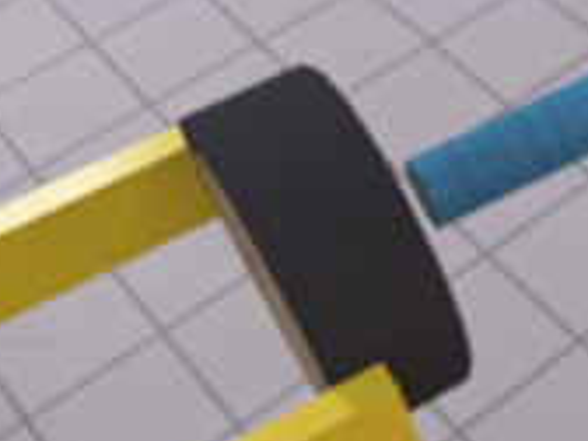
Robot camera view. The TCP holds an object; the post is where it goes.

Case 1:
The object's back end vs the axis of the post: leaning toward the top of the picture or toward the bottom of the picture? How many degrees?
1 degree down

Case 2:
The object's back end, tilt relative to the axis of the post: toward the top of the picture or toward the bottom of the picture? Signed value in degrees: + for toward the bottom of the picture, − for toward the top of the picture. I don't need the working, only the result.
1

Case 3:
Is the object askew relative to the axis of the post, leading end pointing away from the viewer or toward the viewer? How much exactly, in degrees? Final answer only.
1 degree away

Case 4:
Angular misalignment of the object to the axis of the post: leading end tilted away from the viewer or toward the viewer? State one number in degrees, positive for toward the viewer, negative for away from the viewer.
-1

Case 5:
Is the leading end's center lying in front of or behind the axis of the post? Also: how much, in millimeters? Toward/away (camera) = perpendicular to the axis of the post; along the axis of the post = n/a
Hard to tell from this view: probably between 3.0 mm in front and 8.0 mm behind. A closer look or another angle would help.
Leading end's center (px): [387, 223]
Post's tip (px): [422, 195]
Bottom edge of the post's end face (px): [439, 229]
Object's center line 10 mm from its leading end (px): [312, 261]
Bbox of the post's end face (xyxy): [404, 160, 440, 229]
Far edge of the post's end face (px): [416, 198]
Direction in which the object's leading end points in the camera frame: [0.84, -0.46, 0.28]
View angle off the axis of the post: 80 degrees
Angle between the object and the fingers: 2 degrees
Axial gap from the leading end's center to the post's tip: 5.3 mm
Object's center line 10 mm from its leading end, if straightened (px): [312, 260]
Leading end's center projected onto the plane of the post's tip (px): [425, 205]
